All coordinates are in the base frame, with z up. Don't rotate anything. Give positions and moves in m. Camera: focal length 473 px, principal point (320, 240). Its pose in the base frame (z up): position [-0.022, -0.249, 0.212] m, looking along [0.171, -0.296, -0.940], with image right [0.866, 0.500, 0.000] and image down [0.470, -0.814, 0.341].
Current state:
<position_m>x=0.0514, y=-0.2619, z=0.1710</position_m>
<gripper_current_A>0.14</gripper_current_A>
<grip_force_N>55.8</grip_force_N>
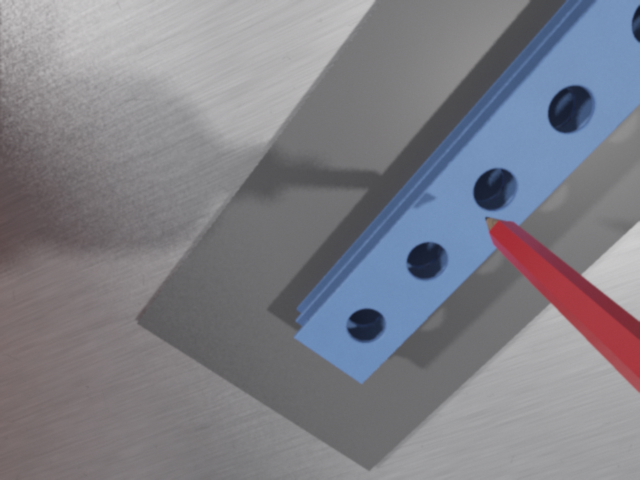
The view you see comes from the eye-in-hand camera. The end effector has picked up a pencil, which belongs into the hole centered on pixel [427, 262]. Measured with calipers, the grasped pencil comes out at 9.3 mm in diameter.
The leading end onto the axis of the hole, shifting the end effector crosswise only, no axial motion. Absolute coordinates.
x=0.0535, y=-0.2913, z=0.1710

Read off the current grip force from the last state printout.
55.8 N
